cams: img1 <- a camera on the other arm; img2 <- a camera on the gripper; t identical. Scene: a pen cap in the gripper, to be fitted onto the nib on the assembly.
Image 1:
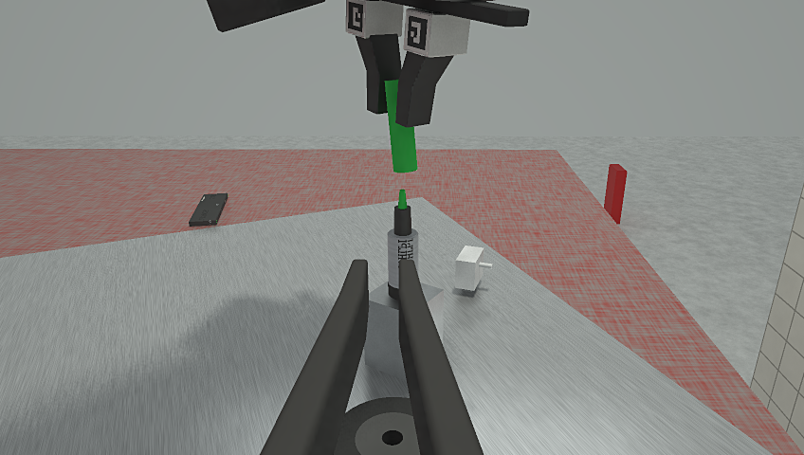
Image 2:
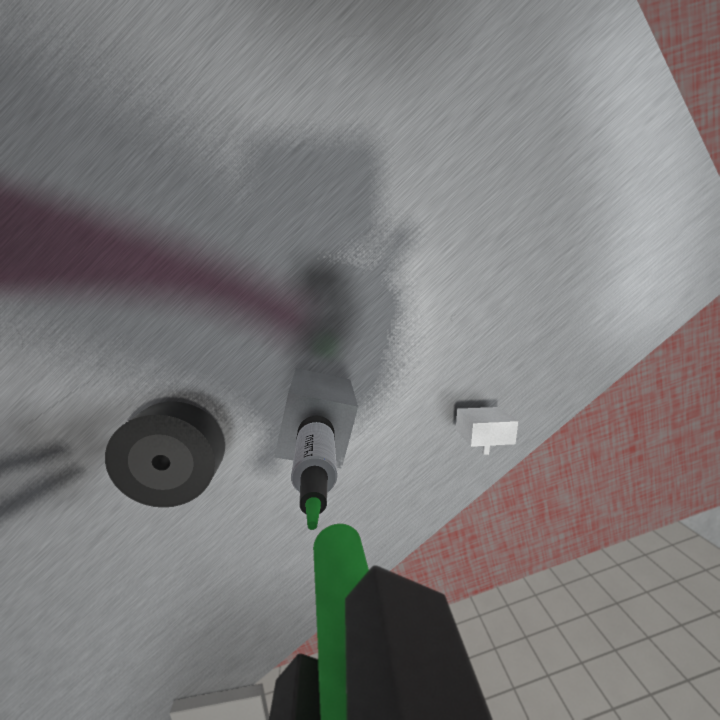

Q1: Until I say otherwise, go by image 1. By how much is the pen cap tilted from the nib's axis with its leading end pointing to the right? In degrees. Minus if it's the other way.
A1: 5
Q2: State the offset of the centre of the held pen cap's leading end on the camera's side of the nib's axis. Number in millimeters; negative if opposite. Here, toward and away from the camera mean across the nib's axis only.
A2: -6.3
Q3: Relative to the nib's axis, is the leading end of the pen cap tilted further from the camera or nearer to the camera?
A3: nearer
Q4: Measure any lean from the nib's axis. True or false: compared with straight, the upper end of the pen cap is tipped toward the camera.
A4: False
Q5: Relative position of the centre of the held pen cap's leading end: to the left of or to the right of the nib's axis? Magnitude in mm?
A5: right, 1.7 mm
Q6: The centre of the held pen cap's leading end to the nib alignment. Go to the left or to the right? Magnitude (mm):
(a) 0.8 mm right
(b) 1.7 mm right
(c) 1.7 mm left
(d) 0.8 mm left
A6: c
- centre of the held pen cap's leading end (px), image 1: (405, 170)
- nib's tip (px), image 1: (402, 190)
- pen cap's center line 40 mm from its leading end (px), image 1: (398, 88)
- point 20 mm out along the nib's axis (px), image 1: (401, 150)
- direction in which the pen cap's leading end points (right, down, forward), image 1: [0.09, 0.95, 0.28]
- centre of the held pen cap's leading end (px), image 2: (337, 545)
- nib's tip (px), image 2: (312, 525)
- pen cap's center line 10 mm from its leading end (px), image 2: (342, 575)
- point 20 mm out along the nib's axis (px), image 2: (309, 593)
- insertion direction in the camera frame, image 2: [-0.11, -0.23, 0.97]
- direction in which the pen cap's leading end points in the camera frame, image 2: [-0.17, -0.12, 0.98]
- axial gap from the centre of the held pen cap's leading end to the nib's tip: 8.2 mm
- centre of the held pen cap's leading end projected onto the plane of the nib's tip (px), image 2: (336, 522)
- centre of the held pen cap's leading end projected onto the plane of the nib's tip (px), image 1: (405, 186)
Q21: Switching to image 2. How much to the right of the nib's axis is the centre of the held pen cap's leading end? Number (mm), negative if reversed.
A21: 6.5
